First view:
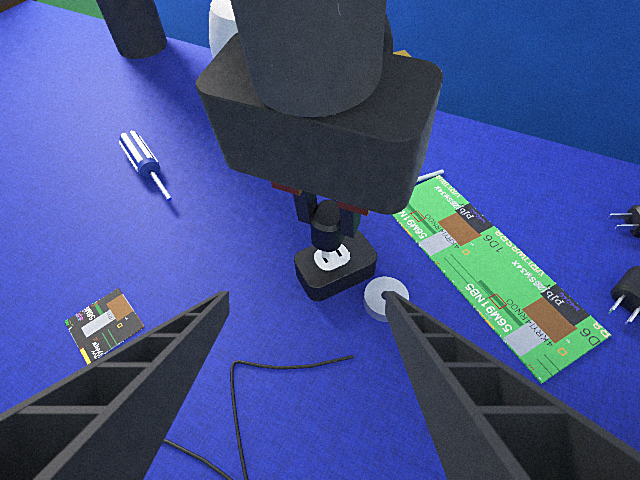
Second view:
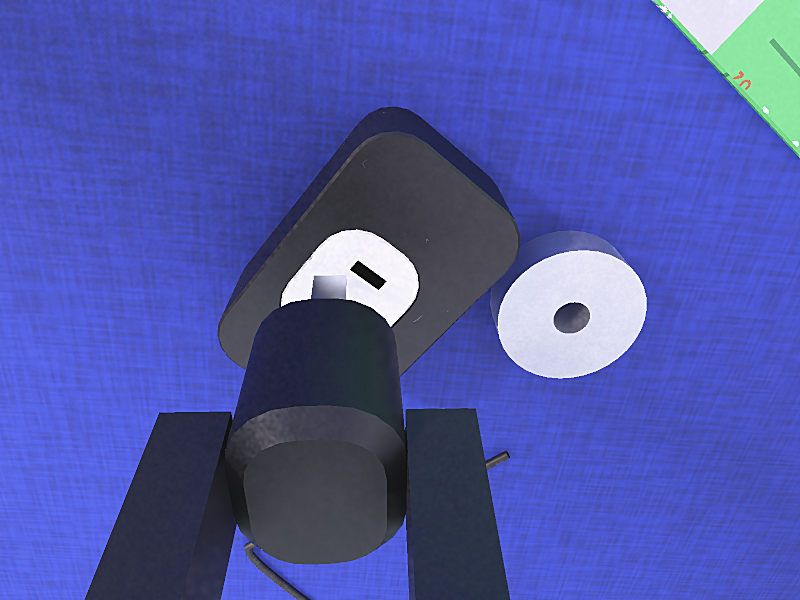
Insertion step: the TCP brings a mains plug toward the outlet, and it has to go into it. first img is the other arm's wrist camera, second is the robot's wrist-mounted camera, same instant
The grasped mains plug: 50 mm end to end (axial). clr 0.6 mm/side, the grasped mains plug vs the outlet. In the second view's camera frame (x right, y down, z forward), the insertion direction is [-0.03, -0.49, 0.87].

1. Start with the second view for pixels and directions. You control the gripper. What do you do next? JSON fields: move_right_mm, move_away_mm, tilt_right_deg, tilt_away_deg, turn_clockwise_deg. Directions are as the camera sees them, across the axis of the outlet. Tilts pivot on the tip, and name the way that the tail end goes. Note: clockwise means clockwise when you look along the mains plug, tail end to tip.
{"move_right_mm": 3.2, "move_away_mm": 0.0, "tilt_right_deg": -2, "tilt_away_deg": -1, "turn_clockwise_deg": 39}

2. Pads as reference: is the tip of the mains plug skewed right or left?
Left

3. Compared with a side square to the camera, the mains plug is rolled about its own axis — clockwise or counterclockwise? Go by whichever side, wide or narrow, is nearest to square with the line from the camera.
Counterclockwise
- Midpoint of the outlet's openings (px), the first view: [332, 256]
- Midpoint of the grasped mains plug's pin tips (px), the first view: [328, 251]
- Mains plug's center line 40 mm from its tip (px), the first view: [328, 221]
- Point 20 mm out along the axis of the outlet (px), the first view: [331, 241]
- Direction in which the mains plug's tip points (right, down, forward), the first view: [0.01, 0.57, 0.82]
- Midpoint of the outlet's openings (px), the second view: [349, 296]
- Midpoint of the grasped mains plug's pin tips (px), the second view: [332, 305]
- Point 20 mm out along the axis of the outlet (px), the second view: [343, 350]
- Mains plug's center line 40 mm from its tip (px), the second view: [321, 451]
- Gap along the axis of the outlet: 4.5 mm
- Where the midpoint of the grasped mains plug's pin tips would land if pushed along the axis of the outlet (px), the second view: [333, 294]
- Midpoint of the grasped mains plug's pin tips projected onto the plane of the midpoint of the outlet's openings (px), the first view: [328, 254]

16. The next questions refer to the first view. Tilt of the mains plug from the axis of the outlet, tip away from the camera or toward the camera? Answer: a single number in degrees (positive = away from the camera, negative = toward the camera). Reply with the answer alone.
2

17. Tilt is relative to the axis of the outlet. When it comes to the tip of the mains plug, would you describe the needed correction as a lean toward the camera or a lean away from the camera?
Toward

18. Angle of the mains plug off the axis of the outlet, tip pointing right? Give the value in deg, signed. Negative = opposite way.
-1

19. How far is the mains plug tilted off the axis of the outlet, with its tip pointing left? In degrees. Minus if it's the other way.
1
